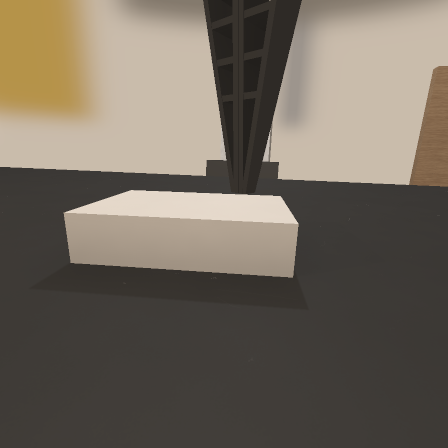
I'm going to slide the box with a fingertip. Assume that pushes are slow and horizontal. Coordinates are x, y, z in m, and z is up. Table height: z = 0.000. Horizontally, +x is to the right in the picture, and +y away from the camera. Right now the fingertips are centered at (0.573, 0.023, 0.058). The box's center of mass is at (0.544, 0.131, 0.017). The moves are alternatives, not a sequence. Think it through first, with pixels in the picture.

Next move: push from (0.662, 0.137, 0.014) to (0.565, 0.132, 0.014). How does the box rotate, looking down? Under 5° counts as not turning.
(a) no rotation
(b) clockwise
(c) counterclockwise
Center of mass: (193, 223)
Path: (342, 227) to (220, 226)
The line of the push goes through the center of mass.
That leaves almost no lever to turn it.
Answer: a

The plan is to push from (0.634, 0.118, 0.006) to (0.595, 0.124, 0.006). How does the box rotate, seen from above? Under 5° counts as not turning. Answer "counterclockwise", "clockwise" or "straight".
Center of mass: (193, 223)
Path: (313, 245) to (260, 241)
Looking along the push, its line passes 0.001 m right of the center of mass.
That leaves almost no lever to turn it.
Answer: straight

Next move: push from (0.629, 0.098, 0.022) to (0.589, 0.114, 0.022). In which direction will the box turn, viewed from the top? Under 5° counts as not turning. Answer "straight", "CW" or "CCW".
Center of mass: (193, 223)
Path: (318, 233) to (254, 224)
Looking along the push, its line passes 0.002 m right of the center of mass.
That leaves almost no lever to turn it.
Answer: straight

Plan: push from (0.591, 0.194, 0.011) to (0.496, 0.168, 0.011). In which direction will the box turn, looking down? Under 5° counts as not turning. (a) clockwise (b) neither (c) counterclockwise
Center of mass: (193, 223)
Path: (247, 213) to (145, 217)
Looking along the push, its line passes 0.048 m right of the center of mass.
Pushing on the right turns it counterclockwise.
Answer: c

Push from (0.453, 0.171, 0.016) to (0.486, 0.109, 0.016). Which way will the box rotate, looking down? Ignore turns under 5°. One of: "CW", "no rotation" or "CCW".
Center of mass: (193, 223)
Path: (98, 209) to (106, 230)
Looking along the push, its line passes 0.061 m right of the center of mass.
Pushing on the right turns it counterclockwise.
Answer: CCW

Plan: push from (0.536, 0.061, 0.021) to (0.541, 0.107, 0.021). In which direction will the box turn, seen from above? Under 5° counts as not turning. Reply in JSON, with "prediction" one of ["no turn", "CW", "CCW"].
Center of mass: (193, 223)
Path: (162, 251) to (184, 226)
Looking along the push, its line passes 0.001 m left of the center of mass.
That leaves almost no lever to turn it.
Answer: {"prediction": "no turn"}
